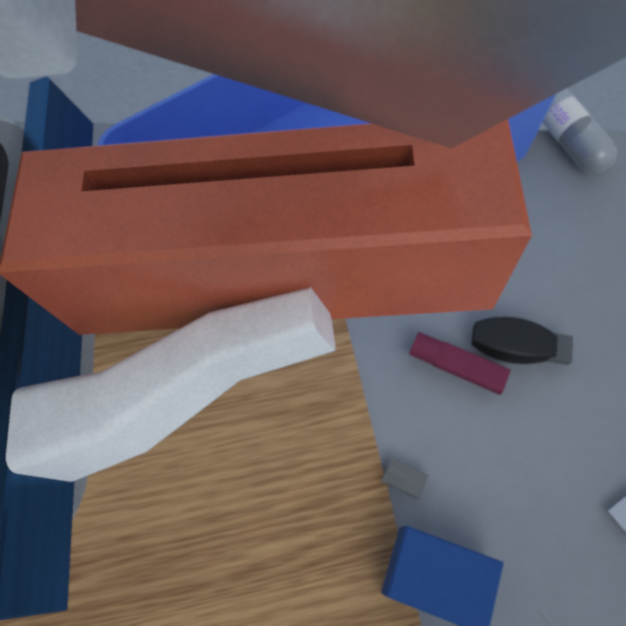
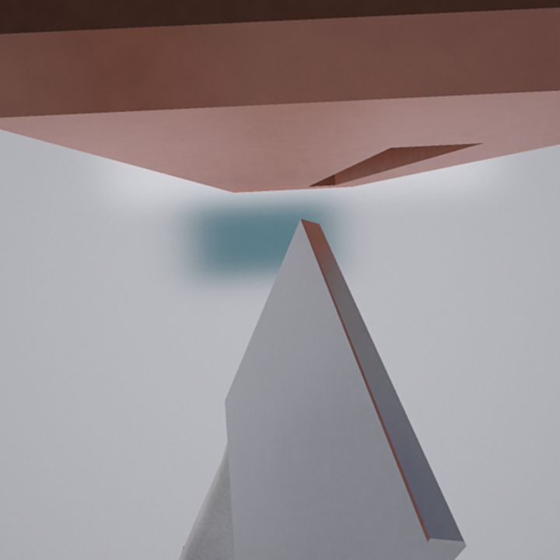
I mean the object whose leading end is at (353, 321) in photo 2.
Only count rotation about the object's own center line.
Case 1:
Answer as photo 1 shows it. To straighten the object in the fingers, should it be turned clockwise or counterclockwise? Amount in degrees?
Counterclockwise, 15°
